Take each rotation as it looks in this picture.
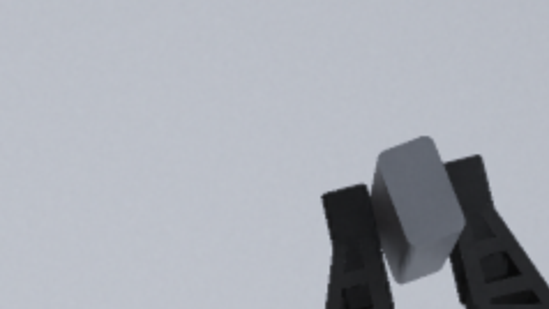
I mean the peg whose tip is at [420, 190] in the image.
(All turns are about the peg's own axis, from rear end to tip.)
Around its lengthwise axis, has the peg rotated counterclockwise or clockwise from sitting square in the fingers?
Counterclockwise
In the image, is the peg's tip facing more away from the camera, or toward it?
Toward
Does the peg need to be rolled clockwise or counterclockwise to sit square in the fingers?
Clockwise
